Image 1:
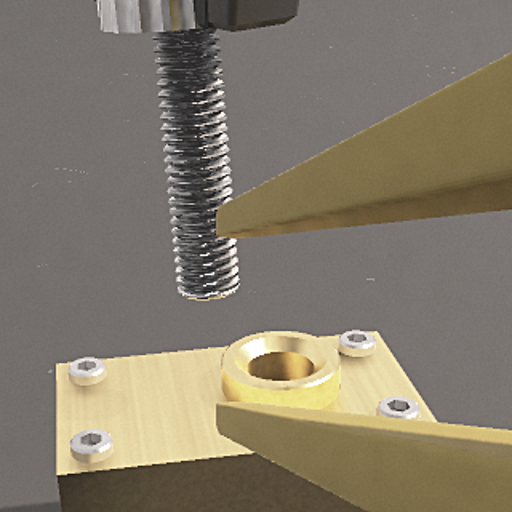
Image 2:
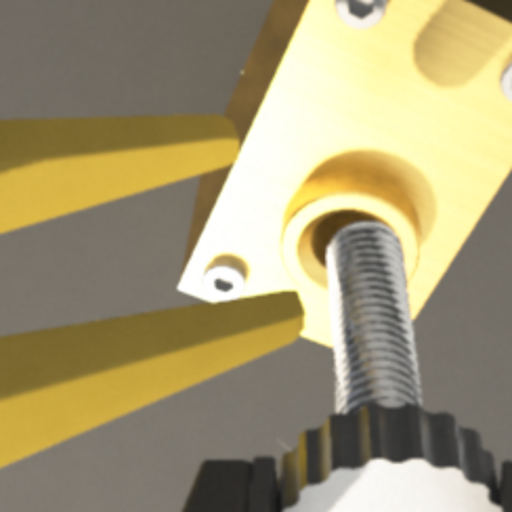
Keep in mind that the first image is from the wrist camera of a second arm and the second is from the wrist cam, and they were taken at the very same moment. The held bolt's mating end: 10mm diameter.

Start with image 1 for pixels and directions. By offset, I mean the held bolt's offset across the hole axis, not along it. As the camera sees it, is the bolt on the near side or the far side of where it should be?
the near side
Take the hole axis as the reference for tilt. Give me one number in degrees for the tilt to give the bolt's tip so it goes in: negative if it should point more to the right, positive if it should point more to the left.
+3°
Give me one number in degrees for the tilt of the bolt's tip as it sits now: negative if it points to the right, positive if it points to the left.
-3°
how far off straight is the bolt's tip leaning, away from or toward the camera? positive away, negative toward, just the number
-4°
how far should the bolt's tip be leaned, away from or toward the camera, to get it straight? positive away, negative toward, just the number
+4°
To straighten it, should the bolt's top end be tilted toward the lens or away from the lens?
Toward the lens, 4 degrees.
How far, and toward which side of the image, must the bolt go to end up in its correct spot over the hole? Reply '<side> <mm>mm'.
right 11.4mm
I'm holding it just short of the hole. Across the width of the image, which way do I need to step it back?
To the right.
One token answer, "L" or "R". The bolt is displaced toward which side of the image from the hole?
L
